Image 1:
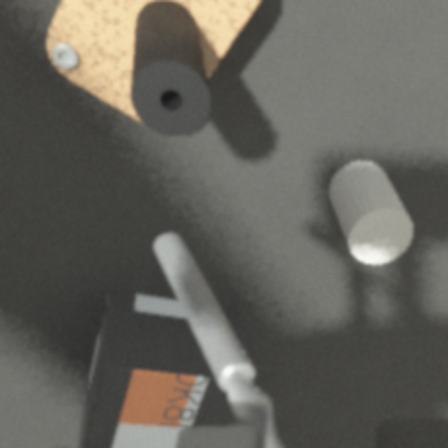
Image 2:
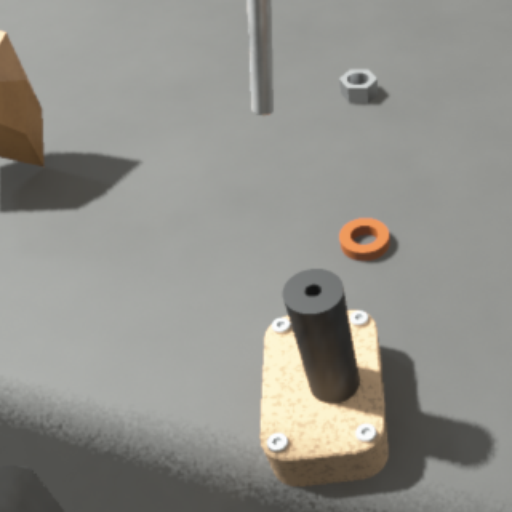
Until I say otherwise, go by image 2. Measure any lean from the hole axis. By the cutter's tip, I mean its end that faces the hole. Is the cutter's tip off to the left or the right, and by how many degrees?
The left, 11°

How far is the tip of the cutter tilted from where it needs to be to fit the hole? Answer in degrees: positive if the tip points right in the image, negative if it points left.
-11°

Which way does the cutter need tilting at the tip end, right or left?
Right

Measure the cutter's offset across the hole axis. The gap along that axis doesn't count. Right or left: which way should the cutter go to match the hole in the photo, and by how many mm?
Right, 2 mm

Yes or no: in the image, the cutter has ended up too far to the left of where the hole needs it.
Yes

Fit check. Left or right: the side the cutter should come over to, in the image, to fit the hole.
Right

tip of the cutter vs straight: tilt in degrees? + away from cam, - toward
-8°
